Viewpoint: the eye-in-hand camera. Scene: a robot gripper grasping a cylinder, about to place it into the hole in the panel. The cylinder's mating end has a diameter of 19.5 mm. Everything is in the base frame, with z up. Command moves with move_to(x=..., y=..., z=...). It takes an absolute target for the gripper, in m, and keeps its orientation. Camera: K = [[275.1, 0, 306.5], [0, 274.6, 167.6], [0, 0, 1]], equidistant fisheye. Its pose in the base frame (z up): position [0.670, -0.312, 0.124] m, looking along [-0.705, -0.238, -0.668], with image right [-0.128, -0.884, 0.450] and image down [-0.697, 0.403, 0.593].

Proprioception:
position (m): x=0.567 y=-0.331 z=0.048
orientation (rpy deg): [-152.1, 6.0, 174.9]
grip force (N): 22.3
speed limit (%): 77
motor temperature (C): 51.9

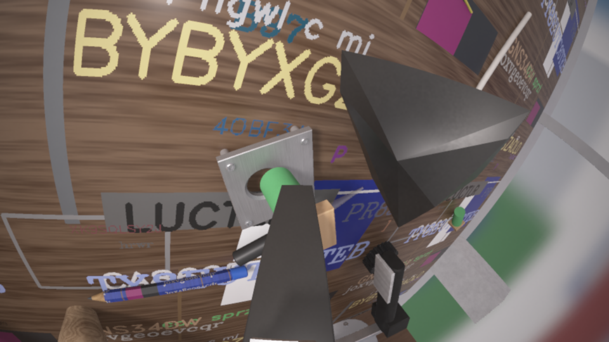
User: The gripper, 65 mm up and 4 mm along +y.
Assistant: move_to(x=0.567, y=-0.327, z=0.113)
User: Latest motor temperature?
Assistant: 51.9 C
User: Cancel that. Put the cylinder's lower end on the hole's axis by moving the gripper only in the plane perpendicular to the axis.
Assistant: move_to(x=0.563, y=-0.325, z=0.048)
